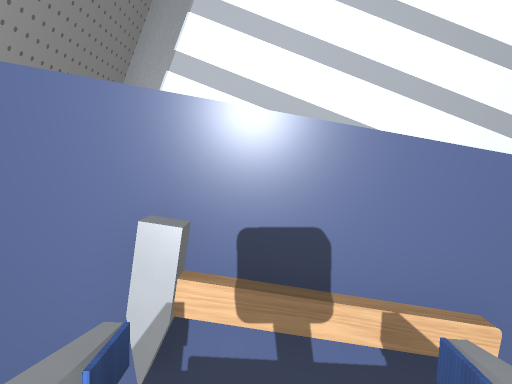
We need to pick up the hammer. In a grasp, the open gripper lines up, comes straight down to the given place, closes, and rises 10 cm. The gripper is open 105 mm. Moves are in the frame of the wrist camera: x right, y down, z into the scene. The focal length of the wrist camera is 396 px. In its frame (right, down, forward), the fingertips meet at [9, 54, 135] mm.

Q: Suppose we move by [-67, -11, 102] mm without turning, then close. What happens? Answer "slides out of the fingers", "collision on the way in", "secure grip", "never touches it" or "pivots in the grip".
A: never touches it

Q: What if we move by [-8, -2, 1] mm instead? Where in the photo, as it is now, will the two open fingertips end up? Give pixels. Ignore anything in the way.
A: [108, 337] and [414, 352]

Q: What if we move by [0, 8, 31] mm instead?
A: [153, 336] and [403, 348]
